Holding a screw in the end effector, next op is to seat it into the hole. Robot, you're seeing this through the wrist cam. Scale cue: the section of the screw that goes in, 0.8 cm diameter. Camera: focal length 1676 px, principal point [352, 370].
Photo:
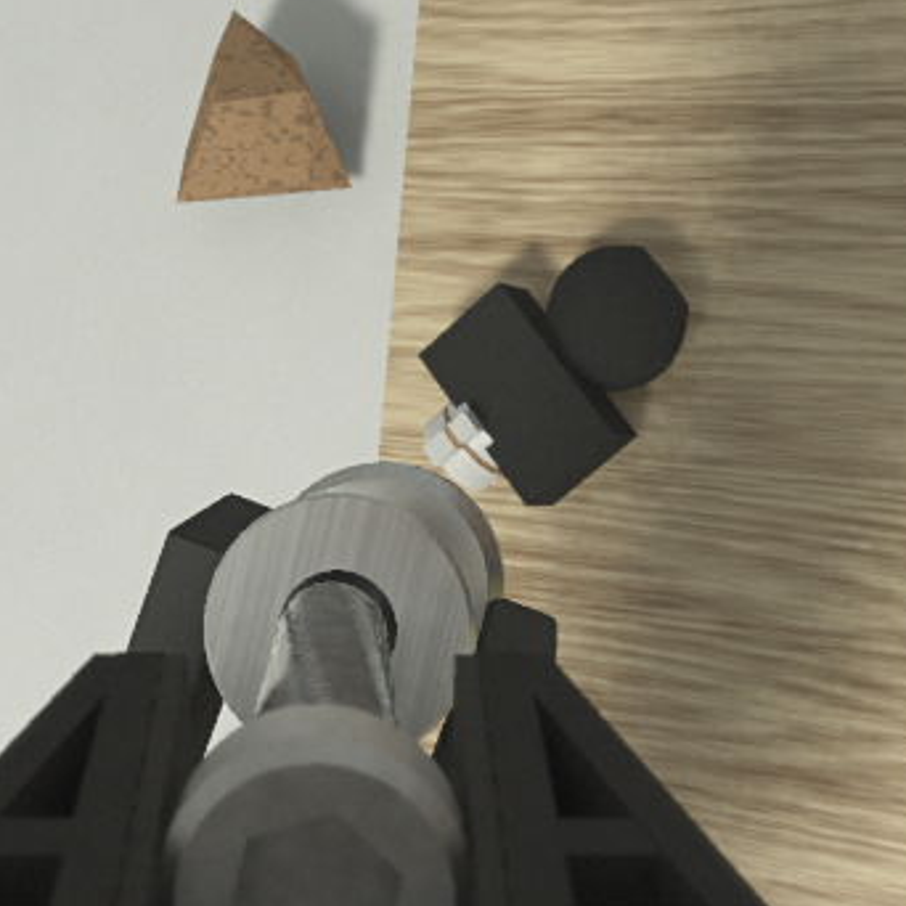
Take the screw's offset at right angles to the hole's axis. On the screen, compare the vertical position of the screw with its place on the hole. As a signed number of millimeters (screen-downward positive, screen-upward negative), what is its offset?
-1 mm

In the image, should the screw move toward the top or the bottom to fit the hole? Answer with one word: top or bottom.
bottom

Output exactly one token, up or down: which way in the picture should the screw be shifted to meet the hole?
down

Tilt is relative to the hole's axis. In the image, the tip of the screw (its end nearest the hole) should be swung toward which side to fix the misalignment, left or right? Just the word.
right

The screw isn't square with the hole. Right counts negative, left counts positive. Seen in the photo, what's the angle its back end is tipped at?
-6°

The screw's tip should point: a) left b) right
b

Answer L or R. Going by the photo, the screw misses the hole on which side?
R

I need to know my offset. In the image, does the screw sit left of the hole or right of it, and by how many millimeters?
Right of it, 1 mm

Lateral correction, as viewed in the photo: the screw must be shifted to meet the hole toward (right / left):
Left

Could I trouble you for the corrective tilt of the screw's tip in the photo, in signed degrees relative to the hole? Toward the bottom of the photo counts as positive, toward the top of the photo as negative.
+3°
